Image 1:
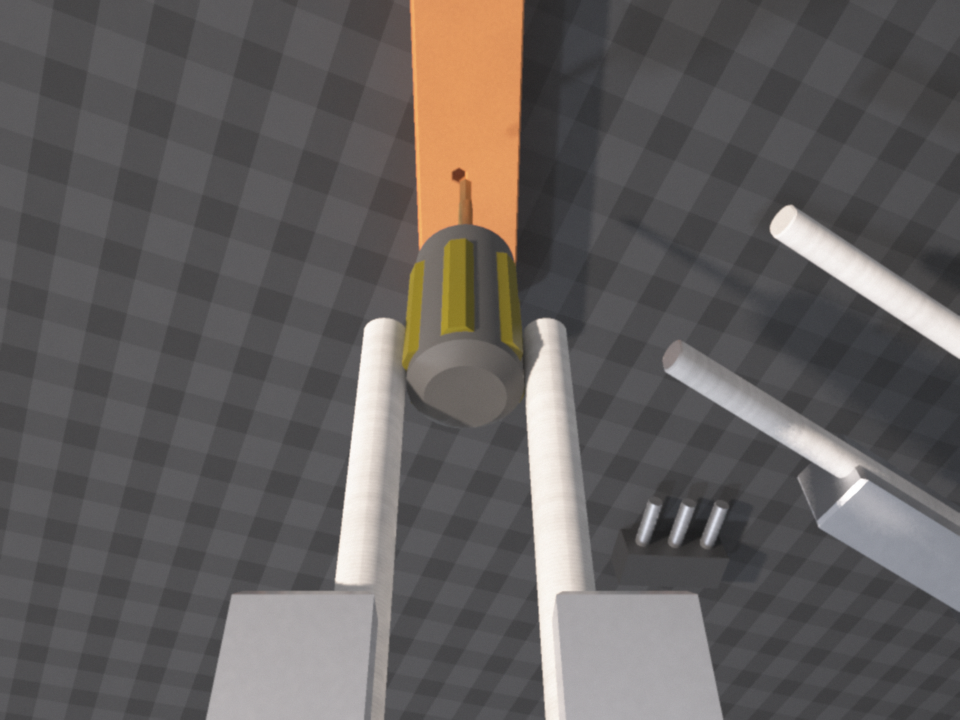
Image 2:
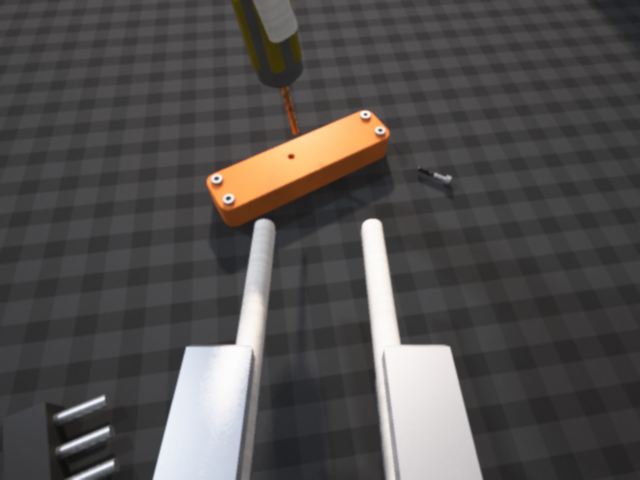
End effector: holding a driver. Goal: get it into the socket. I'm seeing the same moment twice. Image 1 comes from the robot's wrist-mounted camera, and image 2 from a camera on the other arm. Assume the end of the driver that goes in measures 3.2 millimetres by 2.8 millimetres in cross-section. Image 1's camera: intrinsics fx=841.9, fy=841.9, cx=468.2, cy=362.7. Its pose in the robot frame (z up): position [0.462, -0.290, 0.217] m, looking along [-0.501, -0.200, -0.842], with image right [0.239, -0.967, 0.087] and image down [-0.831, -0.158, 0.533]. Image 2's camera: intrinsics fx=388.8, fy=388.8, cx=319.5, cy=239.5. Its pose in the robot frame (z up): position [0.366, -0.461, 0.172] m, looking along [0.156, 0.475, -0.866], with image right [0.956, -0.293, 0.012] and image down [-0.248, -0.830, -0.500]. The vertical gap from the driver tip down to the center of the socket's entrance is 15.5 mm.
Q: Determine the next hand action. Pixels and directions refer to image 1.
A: Tilt the driver's rear end 6 deg to the right and 6 deg toward the viewer, pivoting on its tip. Move the driver 1 mm to the left and 3 mm away from the viewer. Then guide it straight in.
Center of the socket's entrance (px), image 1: (459, 175)
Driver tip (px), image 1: (465, 184)
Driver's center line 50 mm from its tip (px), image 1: (465, 311)
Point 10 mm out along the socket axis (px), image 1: (462, 190)
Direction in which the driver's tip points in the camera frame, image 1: [0.00, -0.63, 0.77]
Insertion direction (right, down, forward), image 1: [-0.09, -0.53, 0.84]
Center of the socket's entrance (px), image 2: (291, 156)
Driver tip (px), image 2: (296, 132)
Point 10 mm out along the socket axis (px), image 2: (290, 143)
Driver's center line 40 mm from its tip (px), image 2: (277, 60)
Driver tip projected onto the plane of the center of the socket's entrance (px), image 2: (297, 154)
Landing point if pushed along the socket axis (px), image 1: (460, 162)
